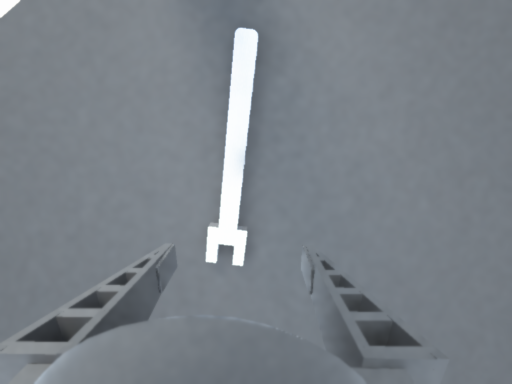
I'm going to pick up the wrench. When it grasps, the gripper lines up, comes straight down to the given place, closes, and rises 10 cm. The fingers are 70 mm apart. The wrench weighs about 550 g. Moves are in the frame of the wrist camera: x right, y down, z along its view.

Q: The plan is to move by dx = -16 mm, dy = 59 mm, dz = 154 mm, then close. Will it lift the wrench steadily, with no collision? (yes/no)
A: no

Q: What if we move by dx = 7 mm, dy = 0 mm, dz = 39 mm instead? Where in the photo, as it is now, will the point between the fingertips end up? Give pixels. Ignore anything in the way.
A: [252, 239]

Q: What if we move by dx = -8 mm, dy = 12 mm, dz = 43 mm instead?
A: [233, 254]

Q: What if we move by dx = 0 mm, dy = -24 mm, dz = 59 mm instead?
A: [244, 206]

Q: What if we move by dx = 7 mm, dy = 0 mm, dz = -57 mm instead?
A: [247, 318]

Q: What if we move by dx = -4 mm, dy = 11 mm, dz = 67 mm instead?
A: [240, 245]

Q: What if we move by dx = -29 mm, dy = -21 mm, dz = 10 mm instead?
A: [192, 216]

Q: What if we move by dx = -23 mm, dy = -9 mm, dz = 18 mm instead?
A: [205, 233]
